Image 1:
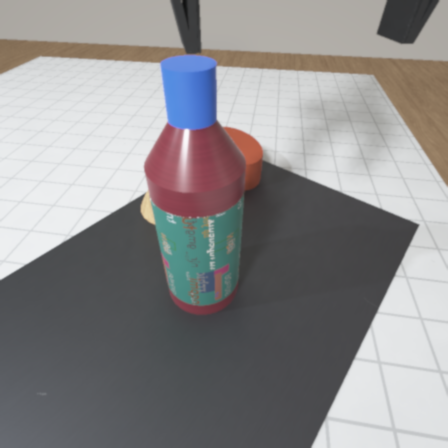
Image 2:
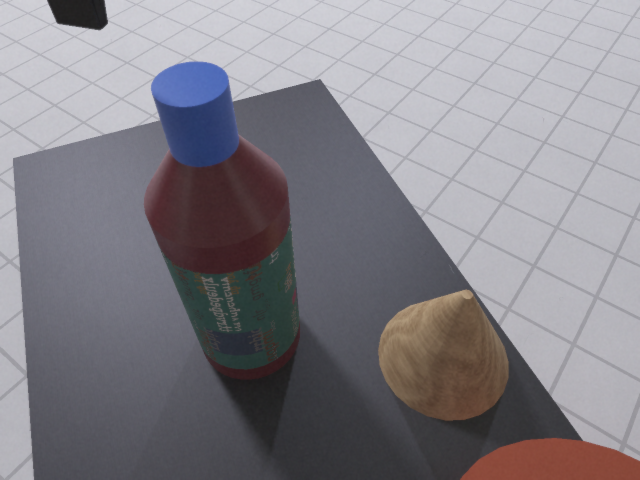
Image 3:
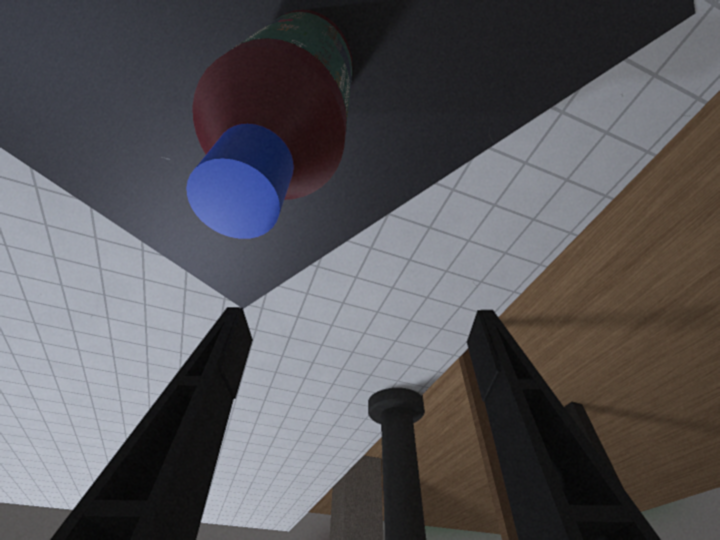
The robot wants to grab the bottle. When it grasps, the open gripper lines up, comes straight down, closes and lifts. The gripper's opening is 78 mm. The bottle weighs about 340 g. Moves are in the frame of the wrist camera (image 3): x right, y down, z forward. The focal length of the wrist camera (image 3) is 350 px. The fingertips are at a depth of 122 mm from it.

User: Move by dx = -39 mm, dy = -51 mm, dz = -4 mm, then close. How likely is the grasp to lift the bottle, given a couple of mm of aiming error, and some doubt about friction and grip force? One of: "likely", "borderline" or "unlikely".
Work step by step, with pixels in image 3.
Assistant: Open fingertips: (129, 175) and (359, 177)
Their height above the table: 173 mm
Way in: clear.
The fingers overlap it by 15 mm from their tips.
Width at the pads: 27 mm
Once gripped, the pads press on it head-on.
Weight: about 340 g
Center of mass: (290, 97), 1 mm horizontally from the middle of where it's gripped
The pads can hold that.
Answer: likely

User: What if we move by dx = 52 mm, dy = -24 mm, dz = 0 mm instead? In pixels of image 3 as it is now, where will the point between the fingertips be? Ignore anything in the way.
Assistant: (508, 255)

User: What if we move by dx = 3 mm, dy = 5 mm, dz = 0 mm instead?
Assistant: (368, 340)

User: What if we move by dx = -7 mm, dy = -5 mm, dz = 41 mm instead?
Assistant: (344, 299)
